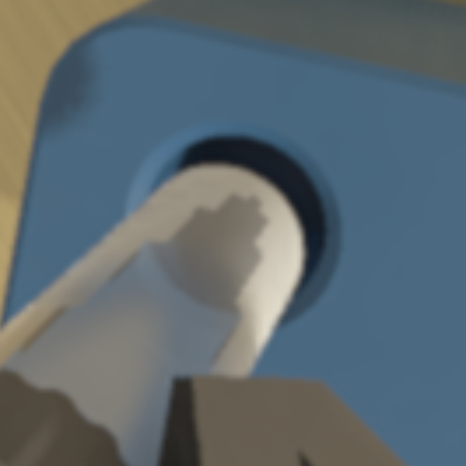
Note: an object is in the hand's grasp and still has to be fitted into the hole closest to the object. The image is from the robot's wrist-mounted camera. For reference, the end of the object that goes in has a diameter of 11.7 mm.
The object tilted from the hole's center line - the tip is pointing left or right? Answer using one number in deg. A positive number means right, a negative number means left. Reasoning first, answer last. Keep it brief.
Tip at [221, 244]
30 mm back along its center line: [121, 372]
If it were straight, that would be at [121, 388]
The difference has a component of 0.3 px right
At about 18.55 px/mm, that's 0.3 / 18.55 = 0.0 mm
Its back end leans asin(0.0 / 30) = 0° that way
Answer: 0

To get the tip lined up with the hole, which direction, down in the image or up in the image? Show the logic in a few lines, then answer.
Tip at [221, 244], hole at [231, 228]
Gap along the axis ≈ 16.8 mm
Pushed straight in, it lands at [258, 192]
Its miss has a component of 38.1 px up in the image
Scale that way ≈ 12.09 px/mm
Offset = 38.1 / 12.09 = 3.2 mm
Answer: Down

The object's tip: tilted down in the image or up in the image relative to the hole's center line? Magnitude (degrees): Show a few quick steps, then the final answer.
Tip at [221, 244]
30 mm back along its center line: [121, 372]
If it were straight, that would be at [121, 388]
The difference has a component of 16.1 px up in the image
At about 18.37 px/mm, that's 16.1 / 18.37 = 0.9 mm
Its back end leans asin(0.9 / 30) = 2° that way, so its tip points down in the image
Answer: 2° down
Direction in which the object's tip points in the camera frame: [0.31, -0.06, 0.95]
